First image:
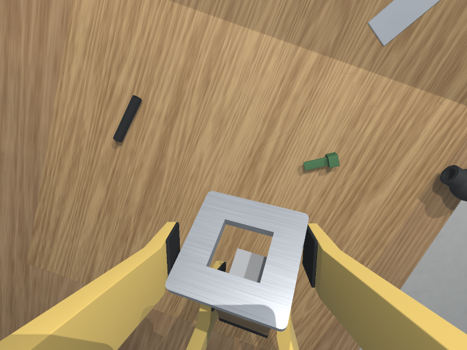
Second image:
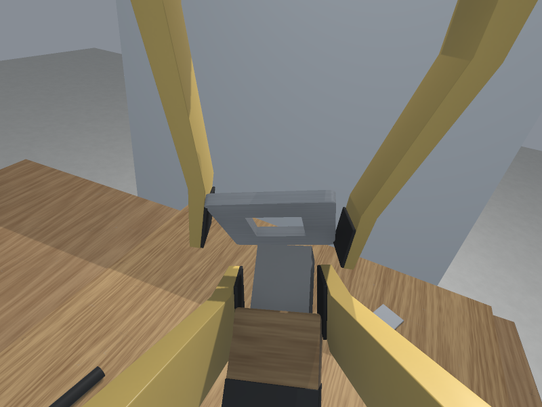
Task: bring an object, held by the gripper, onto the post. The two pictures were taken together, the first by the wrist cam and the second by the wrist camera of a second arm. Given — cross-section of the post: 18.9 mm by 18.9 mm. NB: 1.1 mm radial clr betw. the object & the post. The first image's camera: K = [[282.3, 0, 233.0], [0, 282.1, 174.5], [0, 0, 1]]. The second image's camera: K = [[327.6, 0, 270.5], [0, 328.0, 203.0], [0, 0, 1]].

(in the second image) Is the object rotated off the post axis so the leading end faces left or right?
right
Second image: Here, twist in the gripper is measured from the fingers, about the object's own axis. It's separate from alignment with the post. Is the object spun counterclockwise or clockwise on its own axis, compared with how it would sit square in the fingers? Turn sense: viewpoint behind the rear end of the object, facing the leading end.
clockwise
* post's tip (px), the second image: (287, 252)
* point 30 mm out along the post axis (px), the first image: (253, 245)
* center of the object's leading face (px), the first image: (241, 253)
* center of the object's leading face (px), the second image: (277, 227)
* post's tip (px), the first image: (251, 274)
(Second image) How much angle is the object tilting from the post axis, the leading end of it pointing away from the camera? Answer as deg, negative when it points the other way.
0
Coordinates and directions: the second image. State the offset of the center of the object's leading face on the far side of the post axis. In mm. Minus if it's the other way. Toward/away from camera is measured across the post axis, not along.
4.4
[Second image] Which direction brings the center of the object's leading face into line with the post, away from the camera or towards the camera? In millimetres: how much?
4.4 mm towards
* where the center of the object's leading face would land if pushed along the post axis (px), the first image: (241, 263)
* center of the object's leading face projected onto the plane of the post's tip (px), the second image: (274, 254)
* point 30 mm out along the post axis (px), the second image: (293, 181)
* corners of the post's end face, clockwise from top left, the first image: (237, 248), (278, 260), (267, 305), (223, 289)
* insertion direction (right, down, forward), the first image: [0.03, 0.61, 0.79]
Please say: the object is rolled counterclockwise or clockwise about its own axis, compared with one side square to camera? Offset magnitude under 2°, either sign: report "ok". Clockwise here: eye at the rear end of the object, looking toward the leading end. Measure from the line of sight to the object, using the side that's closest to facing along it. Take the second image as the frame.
clockwise
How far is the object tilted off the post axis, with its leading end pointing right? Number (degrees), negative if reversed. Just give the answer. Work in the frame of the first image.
2
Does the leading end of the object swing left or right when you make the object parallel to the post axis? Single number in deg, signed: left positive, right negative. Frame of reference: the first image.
2
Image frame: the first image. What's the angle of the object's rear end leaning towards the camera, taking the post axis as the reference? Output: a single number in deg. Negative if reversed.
-1
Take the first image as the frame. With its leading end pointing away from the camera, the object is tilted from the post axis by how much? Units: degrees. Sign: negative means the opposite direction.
-1
